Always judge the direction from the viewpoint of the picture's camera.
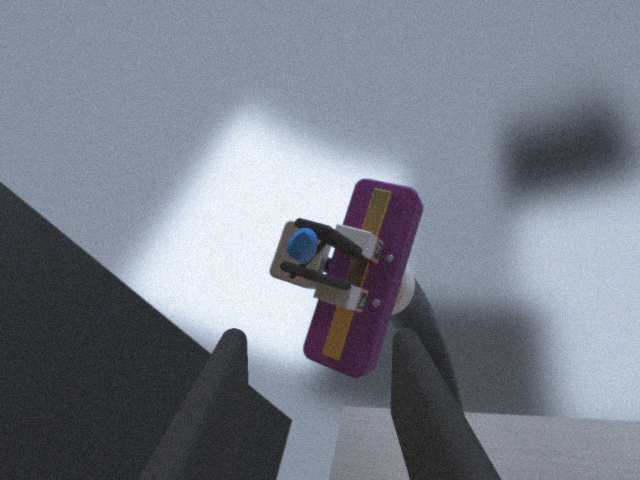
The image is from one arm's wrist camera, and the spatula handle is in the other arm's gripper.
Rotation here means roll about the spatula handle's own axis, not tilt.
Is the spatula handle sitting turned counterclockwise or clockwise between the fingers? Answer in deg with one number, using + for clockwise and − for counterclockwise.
26

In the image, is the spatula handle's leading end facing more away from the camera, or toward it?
toward
